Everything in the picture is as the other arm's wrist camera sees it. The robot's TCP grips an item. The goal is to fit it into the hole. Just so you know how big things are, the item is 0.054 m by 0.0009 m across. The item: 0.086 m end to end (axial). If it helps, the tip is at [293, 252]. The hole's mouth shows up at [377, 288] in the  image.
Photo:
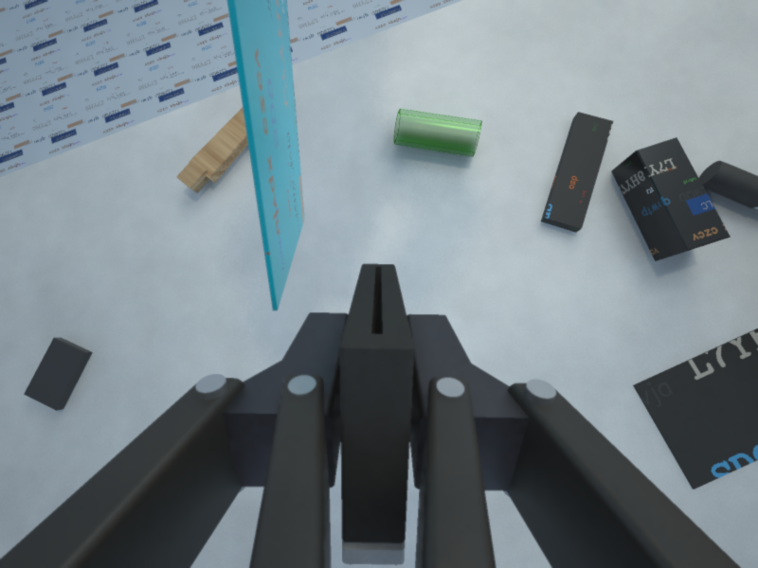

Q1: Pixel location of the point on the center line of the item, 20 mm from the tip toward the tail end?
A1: [284, 169]
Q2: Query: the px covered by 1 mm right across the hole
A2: 4.3
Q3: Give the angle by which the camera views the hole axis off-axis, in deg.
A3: 75
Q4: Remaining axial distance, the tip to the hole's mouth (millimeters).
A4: 7 mm
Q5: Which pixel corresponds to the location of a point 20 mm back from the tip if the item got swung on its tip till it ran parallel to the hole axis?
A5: [289, 168]
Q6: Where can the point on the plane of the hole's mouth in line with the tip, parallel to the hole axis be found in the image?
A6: [294, 279]
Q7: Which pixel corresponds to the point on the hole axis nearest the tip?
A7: [378, 259]
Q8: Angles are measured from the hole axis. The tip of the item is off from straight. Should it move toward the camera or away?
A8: toward
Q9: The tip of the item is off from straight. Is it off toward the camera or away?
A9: away
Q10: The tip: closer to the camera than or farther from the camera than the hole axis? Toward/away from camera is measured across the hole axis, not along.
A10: Farther
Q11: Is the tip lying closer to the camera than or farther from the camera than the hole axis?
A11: Farther
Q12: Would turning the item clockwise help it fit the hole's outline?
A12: Yes.
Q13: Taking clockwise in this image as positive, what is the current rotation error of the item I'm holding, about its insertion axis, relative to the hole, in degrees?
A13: -6°
